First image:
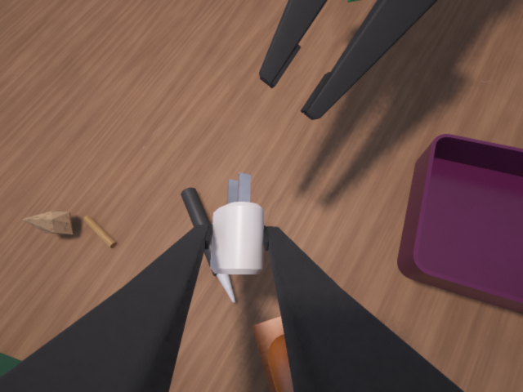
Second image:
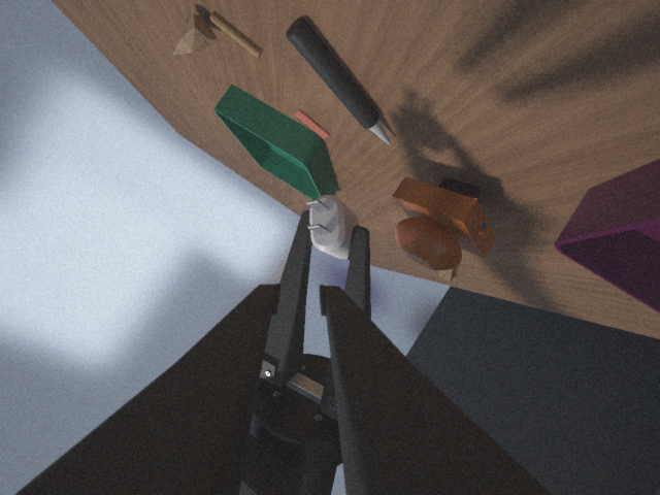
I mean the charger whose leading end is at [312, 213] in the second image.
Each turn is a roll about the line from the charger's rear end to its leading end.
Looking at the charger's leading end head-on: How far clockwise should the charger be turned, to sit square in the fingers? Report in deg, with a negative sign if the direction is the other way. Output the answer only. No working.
26.1
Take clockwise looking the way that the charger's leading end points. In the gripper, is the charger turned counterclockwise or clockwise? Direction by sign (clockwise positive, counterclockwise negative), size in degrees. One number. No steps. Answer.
26.1
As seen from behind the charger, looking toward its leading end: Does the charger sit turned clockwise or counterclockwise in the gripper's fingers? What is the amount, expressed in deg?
Clockwise, 26.1°
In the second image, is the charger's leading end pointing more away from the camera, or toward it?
Toward
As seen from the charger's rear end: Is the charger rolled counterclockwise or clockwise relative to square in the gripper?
Clockwise
